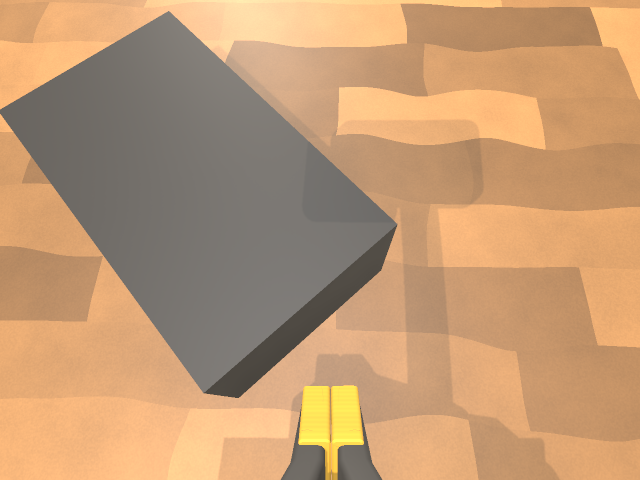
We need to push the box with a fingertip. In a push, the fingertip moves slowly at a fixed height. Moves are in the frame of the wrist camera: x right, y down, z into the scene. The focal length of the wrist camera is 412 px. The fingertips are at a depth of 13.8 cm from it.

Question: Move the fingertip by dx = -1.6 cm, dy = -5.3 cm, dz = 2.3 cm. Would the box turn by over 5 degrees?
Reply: Yes

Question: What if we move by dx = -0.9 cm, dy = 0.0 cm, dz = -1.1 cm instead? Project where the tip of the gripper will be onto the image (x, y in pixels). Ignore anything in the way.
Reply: [303, 435]

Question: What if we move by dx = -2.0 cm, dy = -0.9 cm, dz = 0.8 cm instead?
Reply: [273, 382]

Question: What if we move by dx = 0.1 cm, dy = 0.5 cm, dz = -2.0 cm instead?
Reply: [336, 467]

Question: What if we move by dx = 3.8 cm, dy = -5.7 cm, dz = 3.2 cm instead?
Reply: [422, 247]
